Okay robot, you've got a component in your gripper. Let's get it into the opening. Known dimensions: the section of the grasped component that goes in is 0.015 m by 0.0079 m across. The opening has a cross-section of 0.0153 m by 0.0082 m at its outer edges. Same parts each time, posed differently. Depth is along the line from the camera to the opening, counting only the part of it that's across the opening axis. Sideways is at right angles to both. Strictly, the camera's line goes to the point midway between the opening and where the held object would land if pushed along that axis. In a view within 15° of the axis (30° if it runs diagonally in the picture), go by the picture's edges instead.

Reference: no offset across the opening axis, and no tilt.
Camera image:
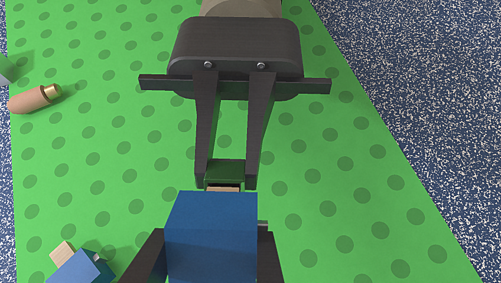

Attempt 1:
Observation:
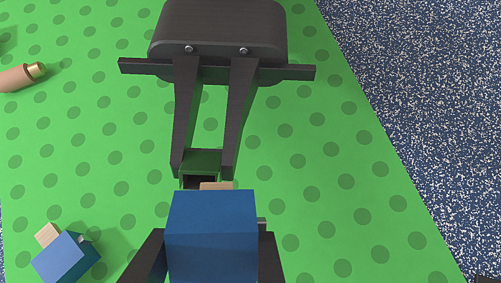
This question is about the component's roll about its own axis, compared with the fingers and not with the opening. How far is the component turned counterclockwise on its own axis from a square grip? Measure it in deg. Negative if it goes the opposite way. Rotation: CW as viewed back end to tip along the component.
0
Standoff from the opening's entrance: 3.6 mm

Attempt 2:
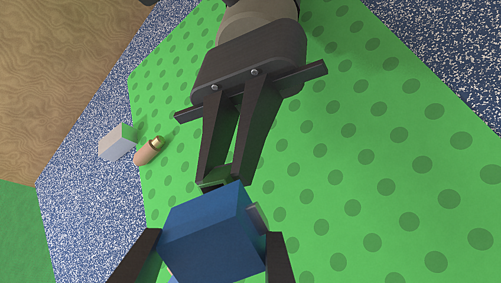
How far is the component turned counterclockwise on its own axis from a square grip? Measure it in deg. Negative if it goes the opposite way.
+27
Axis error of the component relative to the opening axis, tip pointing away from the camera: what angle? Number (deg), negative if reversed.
+13
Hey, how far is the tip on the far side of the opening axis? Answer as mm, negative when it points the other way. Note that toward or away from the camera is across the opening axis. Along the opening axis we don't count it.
-21.7
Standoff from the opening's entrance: 21.7 mm

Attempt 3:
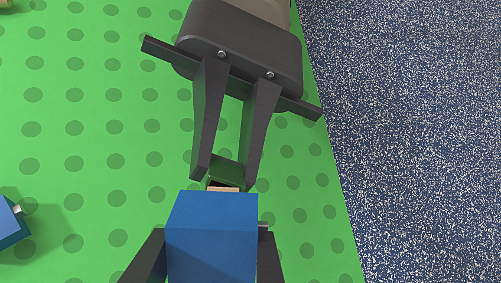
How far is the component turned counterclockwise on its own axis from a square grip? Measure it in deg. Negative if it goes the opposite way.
-1
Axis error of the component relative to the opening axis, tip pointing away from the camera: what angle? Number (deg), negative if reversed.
+4
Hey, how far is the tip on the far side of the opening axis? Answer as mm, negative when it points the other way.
-0.1
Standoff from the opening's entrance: 2.2 mm

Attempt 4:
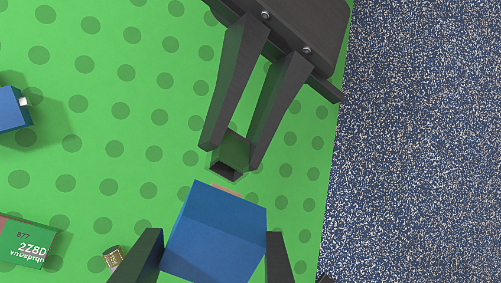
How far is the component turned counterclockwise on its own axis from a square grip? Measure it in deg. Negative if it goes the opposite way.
-24
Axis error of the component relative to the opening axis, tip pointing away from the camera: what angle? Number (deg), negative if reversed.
+22
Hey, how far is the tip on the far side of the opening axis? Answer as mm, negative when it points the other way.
0.0
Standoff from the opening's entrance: 14.1 mm

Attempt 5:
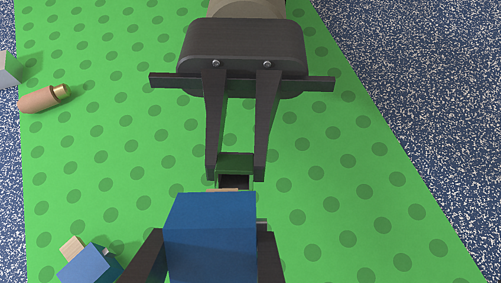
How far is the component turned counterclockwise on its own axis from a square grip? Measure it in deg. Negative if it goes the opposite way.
+3
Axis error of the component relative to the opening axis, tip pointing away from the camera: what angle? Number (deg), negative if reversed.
+1
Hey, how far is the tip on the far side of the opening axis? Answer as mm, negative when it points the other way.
+2.2
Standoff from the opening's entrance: 11.2 mm

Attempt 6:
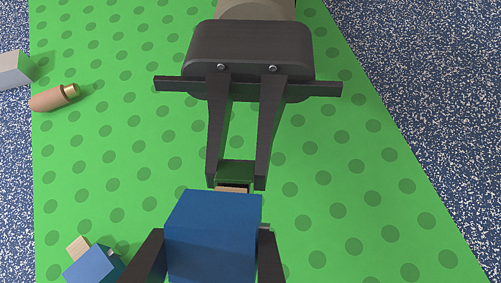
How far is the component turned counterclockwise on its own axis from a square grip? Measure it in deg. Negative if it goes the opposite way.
0
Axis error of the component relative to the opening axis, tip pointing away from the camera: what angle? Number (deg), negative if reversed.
-1
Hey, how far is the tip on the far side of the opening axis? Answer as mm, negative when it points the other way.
-2.2
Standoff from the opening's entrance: 7.0 mm

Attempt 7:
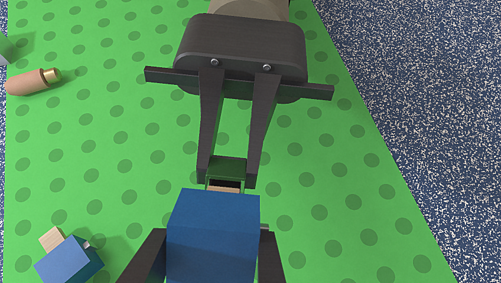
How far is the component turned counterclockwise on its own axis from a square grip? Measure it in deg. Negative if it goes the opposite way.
-5
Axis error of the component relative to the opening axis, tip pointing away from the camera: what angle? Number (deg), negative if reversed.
0
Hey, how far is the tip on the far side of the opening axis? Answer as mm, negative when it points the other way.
-0.1
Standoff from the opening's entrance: 6.0 mm
